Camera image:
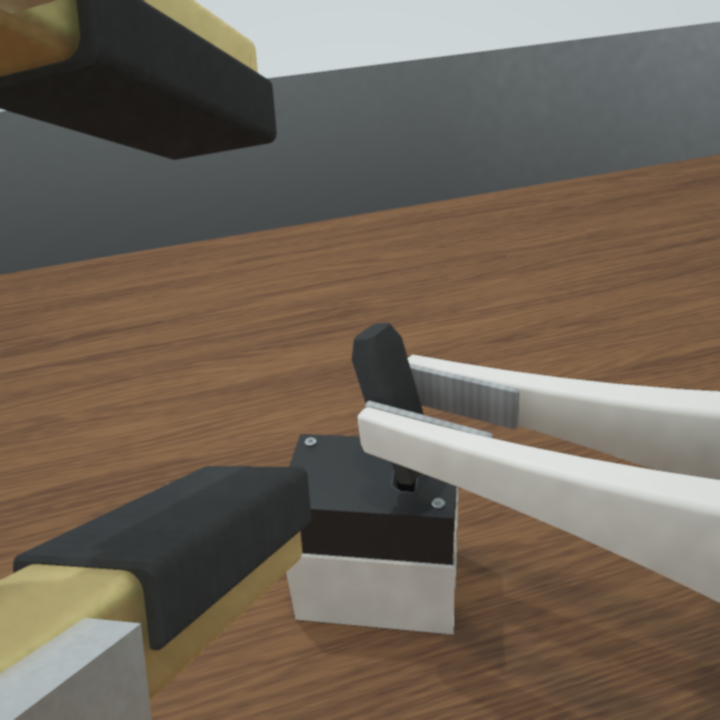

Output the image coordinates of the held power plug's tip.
(413,470)
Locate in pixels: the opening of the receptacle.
(405,474)
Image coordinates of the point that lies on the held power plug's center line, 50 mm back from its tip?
(374,338)
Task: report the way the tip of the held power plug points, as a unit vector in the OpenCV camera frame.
[0.28, 0.91, 0.31]
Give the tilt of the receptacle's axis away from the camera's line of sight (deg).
46.3 degrees
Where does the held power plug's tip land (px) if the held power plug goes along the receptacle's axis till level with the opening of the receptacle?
(414,488)
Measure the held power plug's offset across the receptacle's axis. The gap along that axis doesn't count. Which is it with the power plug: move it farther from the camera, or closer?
Move it farther from the camera, 7.4 mm.
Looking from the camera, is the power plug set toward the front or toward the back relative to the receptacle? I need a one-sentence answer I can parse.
It is set toward the front.
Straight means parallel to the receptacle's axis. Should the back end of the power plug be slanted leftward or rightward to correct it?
It should be slanted rightward.
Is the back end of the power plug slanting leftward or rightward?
It slants leftward.
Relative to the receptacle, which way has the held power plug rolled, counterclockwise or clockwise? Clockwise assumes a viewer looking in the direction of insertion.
clockwise
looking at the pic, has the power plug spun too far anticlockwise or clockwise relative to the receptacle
clockwise
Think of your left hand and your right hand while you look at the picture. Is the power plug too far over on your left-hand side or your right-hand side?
It's too far over on the right-hand side.
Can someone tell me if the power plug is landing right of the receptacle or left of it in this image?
It's landing right of it.
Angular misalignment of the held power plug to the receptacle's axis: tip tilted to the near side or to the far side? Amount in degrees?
near side, 14.2 degrees
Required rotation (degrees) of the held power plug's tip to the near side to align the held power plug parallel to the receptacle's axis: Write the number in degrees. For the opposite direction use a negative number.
-14.2
